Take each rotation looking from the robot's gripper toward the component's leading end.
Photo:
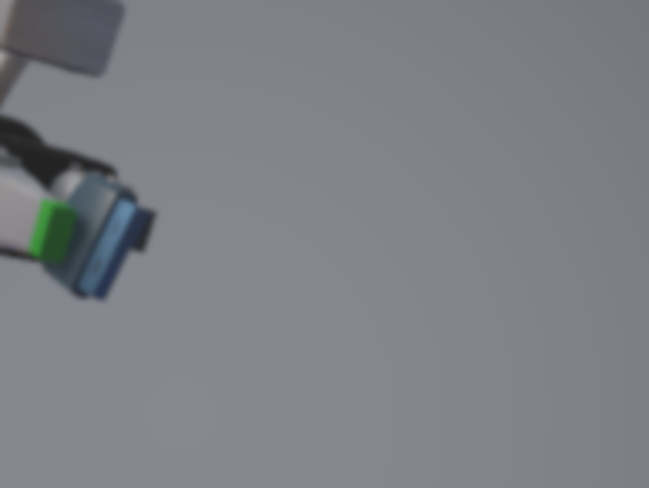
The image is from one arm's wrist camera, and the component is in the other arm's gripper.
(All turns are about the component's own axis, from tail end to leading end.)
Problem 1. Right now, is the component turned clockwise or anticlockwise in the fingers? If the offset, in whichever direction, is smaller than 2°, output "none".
anticlockwise
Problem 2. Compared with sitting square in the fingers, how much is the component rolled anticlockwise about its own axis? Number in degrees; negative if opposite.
10
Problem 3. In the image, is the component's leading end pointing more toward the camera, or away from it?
toward
